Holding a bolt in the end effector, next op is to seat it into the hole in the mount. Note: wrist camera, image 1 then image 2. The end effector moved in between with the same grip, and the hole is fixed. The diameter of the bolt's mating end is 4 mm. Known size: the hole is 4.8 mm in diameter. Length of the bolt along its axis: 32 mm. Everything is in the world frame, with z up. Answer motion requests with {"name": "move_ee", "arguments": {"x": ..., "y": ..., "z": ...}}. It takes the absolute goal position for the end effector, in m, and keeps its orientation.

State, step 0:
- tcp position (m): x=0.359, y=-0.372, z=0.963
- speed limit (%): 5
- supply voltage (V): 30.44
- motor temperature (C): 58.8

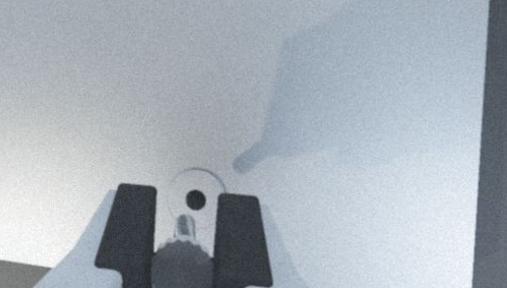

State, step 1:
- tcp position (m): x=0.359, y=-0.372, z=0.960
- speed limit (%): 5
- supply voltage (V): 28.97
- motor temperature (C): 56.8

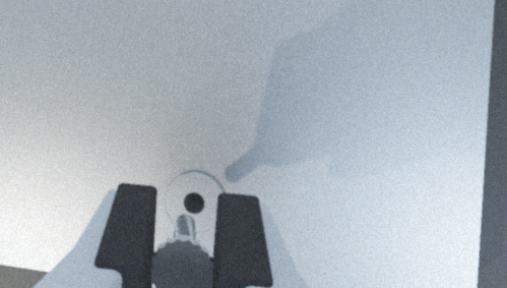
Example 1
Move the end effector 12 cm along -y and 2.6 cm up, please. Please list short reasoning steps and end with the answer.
Now at x=0.359, y=-0.372, z=0.960
Move by x=0.000, y=-0.120, z=0.026
x: 0.359 + 0.000 = 0.359
y: -0.372 - 0.120 = -0.492
z: 0.960 + 0.026 = 0.986
So: {"name": "move_ee", "arguments": {"x": 0.359, "y": -0.492, "z": 0.986}}
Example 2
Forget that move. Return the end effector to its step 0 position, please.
{"name": "move_ee", "arguments": {"x": 0.359, "y": -0.372, "z": 0.963}}
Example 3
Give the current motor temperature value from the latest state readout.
56.8 C
